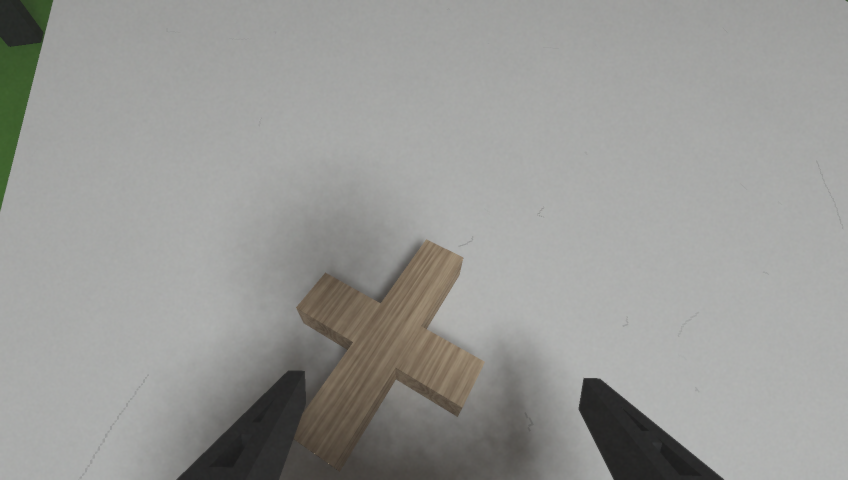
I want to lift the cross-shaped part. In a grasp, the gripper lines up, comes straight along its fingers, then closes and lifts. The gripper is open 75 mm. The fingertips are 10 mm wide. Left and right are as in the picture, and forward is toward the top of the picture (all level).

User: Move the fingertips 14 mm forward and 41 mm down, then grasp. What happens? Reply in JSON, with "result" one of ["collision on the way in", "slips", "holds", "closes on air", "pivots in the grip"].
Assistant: {"result": "collision on the way in"}
